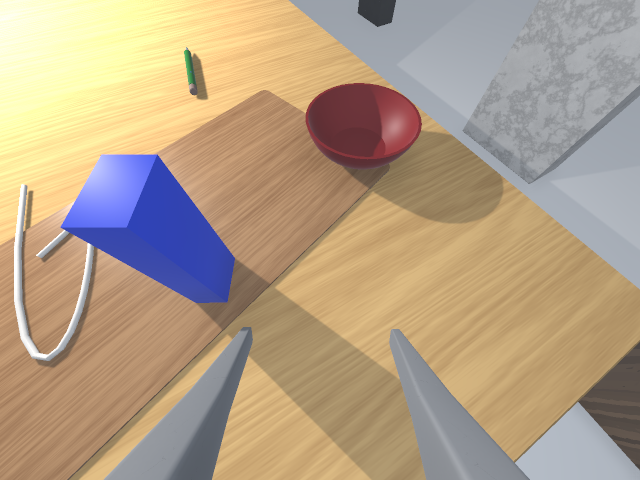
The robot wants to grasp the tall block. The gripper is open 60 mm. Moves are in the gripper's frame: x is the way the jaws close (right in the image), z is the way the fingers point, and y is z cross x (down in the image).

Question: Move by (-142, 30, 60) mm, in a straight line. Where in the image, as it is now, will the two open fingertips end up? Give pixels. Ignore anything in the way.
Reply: (77, 302) and (162, 304)

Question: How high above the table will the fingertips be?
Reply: 36 mm

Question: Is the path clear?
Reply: Yes.

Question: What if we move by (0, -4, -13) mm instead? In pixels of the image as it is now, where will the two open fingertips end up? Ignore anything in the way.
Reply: (242, 349) and (399, 351)

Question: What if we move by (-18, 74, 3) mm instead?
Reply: (234, 433) and (341, 435)

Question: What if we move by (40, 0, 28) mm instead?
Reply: (339, 297) and (451, 298)

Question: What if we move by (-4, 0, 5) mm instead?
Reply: (245, 326) and (378, 327)

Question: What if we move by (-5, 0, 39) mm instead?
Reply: (260, 285) and (364, 286)

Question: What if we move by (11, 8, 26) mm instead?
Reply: (286, 311) and (396, 312)

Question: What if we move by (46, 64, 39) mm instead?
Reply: (344, 367) and (433, 368)

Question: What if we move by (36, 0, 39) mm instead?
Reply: (331, 285) and (435, 286)
